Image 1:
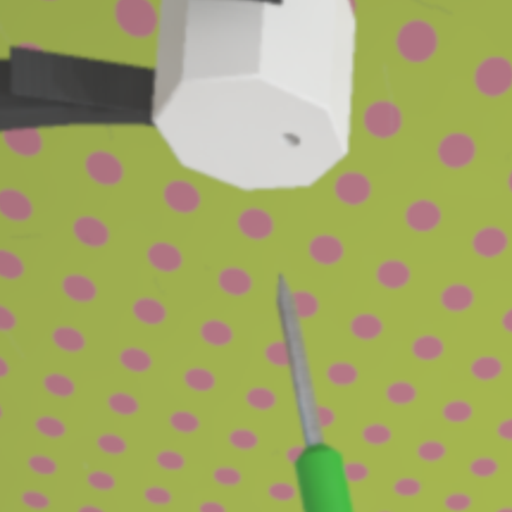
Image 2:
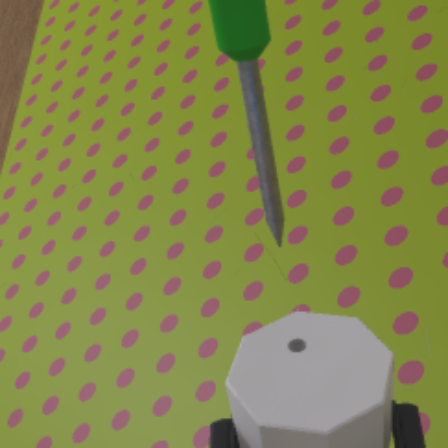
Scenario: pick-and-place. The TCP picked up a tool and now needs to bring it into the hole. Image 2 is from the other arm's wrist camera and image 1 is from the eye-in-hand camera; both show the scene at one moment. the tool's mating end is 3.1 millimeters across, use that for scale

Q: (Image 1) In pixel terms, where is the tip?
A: [280, 273]
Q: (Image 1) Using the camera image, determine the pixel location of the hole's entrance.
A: [289, 139]
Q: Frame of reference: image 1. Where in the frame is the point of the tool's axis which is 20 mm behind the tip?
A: [304, 390]
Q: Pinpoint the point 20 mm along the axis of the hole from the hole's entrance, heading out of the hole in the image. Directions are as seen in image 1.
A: [282, 254]
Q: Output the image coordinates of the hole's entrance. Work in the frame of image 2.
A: [297, 345]
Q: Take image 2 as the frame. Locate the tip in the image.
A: [279, 246]
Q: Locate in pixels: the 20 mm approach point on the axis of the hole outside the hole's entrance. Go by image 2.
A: [288, 263]
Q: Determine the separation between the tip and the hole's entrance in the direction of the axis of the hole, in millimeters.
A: 23.9 mm
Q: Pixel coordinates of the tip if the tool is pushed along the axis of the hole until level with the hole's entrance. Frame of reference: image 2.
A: [291, 347]
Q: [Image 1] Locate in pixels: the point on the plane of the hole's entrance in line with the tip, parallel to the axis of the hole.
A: [289, 135]
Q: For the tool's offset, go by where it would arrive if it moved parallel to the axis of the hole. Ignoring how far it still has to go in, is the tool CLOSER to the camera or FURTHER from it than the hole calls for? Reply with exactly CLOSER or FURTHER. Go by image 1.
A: CLOSER
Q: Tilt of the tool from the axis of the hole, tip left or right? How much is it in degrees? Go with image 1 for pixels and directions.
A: left, 14.5°
